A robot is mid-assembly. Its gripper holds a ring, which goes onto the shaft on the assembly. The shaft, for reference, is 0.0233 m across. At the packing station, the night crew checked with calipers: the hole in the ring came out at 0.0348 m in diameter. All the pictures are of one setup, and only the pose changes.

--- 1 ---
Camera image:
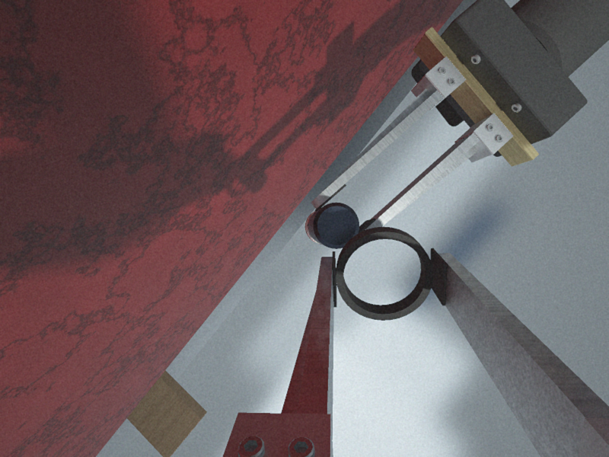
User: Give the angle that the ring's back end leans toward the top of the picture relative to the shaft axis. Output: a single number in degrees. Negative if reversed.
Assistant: -15
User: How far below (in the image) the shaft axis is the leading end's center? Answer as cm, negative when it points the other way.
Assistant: 2.0

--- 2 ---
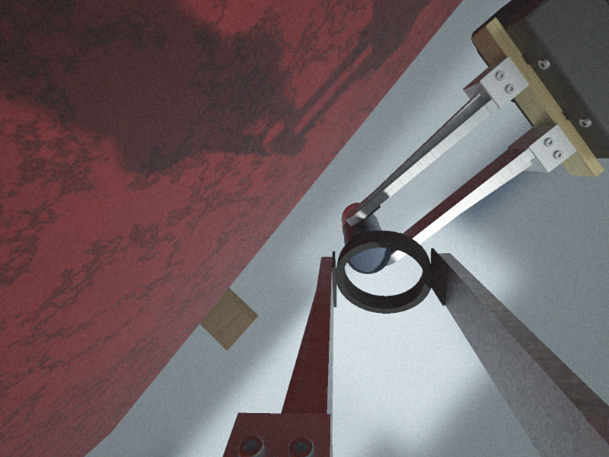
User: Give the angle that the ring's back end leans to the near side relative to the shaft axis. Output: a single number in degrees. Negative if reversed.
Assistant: -16
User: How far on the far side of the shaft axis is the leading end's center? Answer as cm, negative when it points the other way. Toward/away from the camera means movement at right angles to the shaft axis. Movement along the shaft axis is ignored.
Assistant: 0.2
